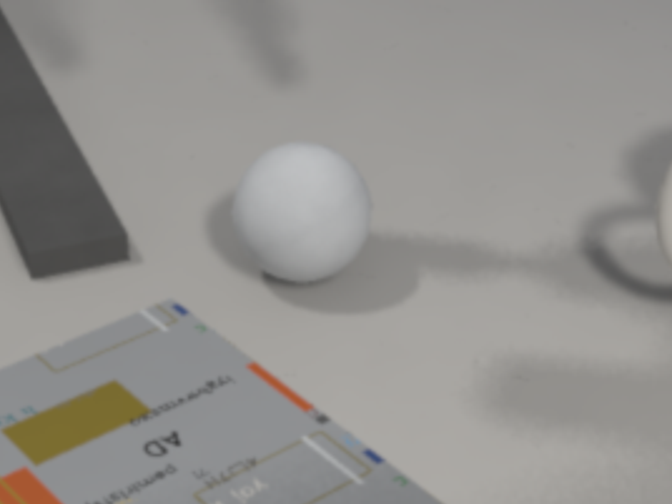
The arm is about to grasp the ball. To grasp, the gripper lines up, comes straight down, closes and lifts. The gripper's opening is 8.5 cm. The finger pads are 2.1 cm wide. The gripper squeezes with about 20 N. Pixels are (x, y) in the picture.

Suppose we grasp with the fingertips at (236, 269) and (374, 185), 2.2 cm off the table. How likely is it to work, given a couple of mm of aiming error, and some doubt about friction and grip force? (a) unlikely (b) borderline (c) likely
c
